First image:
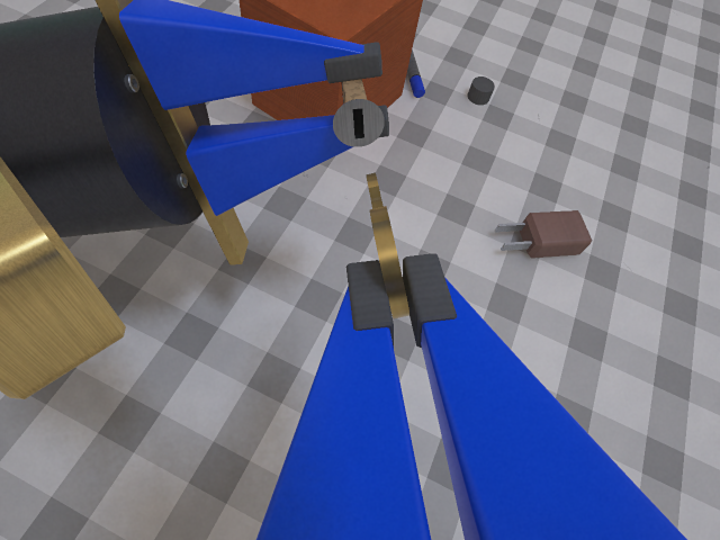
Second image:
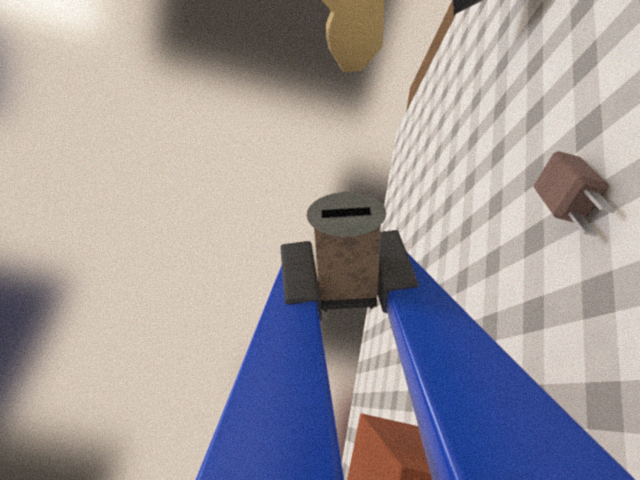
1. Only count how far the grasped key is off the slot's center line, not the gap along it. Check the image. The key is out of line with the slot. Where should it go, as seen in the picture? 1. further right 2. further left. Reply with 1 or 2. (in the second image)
2

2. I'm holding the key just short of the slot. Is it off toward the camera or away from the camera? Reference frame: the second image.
It's off away from the camera.

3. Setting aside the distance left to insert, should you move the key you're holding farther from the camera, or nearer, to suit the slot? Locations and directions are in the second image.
Nearer

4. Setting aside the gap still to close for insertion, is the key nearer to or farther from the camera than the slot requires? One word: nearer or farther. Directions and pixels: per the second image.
farther
